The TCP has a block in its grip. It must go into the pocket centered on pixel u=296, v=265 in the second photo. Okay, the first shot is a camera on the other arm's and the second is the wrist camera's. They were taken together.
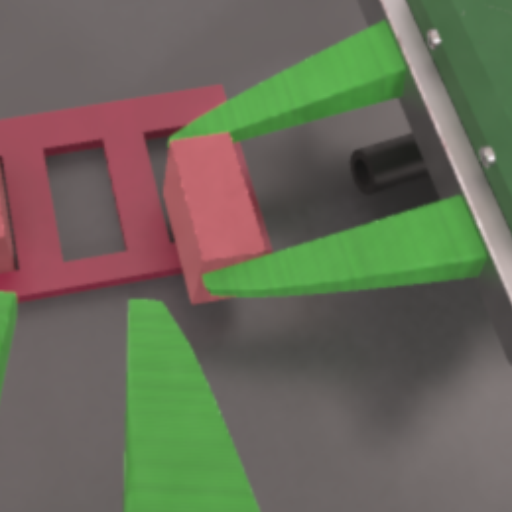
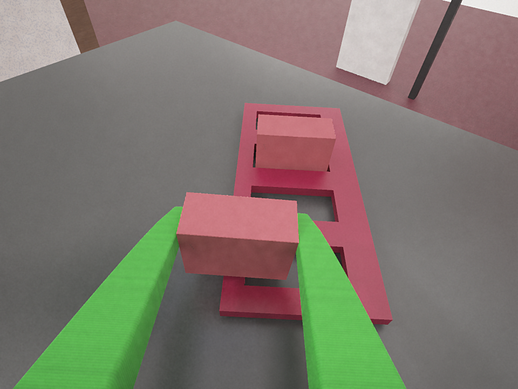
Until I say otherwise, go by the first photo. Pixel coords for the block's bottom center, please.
(204, 242)
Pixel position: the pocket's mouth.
(186, 180)
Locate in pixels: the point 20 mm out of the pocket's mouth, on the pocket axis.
(192, 145)
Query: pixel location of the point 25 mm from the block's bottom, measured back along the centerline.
(215, 197)
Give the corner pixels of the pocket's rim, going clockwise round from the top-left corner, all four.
(142, 132), (201, 122), (233, 232), (170, 243)
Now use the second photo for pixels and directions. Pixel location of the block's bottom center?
(237, 256)
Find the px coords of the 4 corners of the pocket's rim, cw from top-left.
(247, 241), (343, 246), (350, 291), (244, 285)
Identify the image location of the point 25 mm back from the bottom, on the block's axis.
(240, 219)
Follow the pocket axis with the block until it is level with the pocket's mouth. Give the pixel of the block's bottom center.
(238, 261)
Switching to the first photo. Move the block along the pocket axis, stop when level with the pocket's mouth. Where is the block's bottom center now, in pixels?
(203, 247)
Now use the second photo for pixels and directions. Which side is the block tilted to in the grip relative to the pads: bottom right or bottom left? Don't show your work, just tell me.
left
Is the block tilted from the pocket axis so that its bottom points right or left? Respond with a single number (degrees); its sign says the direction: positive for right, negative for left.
-2.4
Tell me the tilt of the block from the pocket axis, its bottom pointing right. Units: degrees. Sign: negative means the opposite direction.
-2.4
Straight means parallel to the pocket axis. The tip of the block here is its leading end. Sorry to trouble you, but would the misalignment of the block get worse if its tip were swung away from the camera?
Yes
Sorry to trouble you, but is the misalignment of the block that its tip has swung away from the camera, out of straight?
Yes
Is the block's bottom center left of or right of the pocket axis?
left
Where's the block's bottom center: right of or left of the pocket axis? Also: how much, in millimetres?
left, 23.1 mm
